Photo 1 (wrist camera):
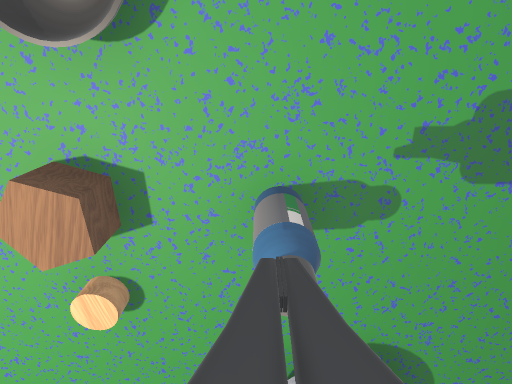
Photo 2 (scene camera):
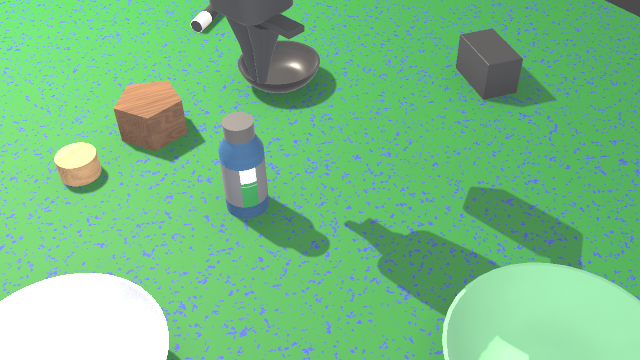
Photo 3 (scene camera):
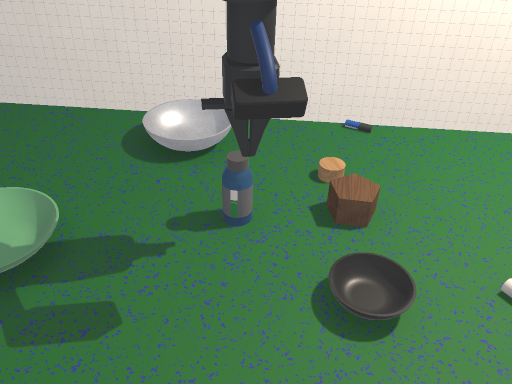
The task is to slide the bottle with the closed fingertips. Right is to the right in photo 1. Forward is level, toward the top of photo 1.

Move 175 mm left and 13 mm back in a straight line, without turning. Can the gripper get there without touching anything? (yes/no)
yes
